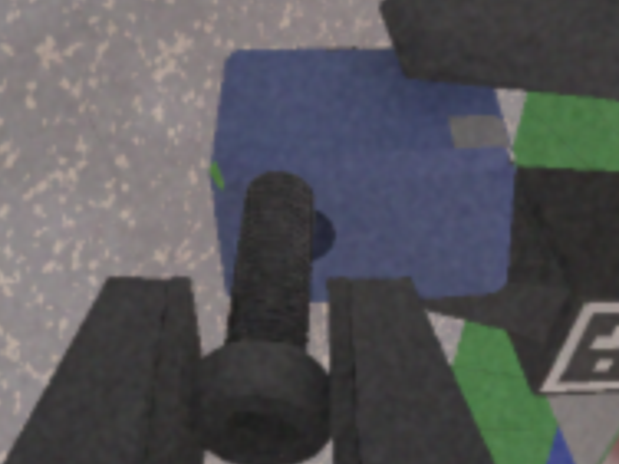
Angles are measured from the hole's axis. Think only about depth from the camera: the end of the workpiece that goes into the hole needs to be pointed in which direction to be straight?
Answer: Toward the camera
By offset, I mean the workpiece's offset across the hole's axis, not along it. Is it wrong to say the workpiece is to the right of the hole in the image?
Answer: Yes
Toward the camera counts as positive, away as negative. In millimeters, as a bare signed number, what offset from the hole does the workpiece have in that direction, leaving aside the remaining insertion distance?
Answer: 8.3
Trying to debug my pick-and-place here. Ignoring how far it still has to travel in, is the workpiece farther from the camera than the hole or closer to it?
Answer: Closer
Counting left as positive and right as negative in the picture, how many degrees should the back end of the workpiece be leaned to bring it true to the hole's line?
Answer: -2°
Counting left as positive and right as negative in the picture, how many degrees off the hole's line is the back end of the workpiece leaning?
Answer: 2°
